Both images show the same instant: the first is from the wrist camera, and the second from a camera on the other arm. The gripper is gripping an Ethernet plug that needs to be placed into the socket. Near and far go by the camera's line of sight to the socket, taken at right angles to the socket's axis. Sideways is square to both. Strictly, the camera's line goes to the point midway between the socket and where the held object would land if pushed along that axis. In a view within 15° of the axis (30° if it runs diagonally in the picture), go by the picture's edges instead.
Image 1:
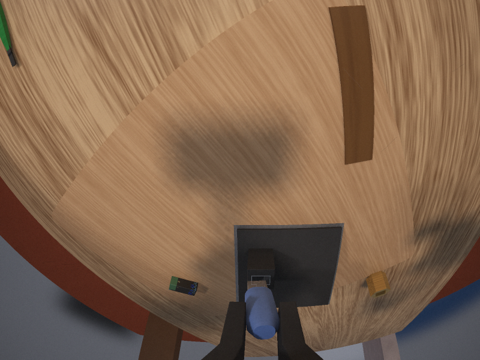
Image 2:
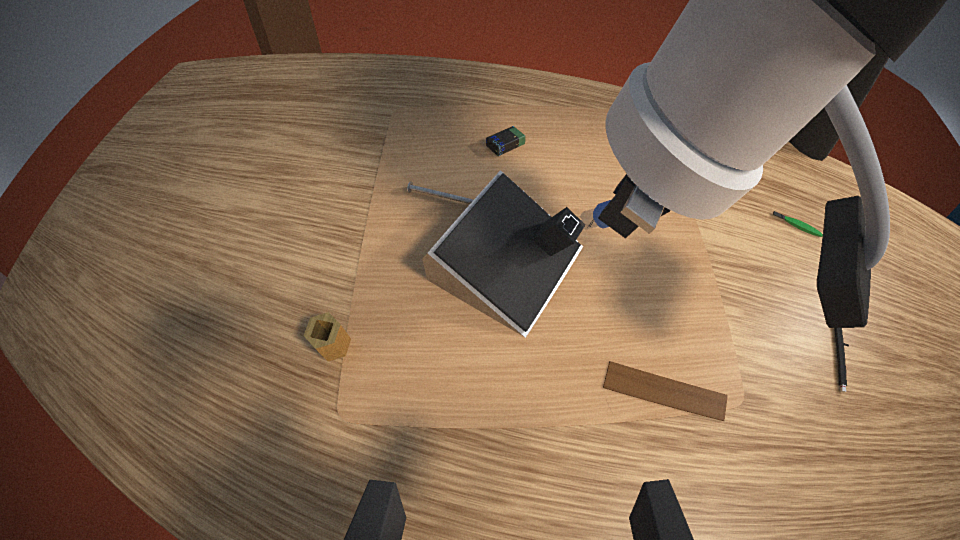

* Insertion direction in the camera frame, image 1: [0.07, -0.19, 0.98]
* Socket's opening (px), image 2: (570, 224)
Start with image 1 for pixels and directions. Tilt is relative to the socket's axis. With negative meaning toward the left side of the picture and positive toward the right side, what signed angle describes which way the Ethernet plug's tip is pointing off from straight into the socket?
-5°
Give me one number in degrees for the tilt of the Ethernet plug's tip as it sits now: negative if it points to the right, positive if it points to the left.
+5°
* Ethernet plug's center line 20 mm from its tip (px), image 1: (259, 300)
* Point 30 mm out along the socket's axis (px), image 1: (261, 309)
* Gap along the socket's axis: 10.8 mm
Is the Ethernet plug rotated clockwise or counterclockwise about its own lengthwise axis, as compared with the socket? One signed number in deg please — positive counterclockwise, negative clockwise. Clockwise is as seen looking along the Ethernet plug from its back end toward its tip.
0
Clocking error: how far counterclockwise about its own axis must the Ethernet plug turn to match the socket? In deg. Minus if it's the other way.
0
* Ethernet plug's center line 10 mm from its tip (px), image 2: (596, 217)
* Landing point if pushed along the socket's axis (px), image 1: (256, 275)
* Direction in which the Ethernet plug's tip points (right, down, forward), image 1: [-0.01, -0.03, 1.00]
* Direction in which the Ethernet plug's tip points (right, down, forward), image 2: [-0.44, 0.09, 0.89]
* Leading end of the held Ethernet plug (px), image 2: (586, 220)
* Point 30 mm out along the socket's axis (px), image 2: (597, 207)
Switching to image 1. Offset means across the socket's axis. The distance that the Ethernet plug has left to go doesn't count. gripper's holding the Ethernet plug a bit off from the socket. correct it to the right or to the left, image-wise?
to the right
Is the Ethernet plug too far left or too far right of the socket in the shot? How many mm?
Left, 2.8 mm
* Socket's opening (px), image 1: (260, 280)
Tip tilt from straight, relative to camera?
9° away from the camera.
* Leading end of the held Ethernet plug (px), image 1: (256, 285)
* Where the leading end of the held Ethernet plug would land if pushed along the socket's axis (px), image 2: (576, 225)
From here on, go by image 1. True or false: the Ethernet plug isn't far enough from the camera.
True
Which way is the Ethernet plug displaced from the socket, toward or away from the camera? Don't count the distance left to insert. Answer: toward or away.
toward
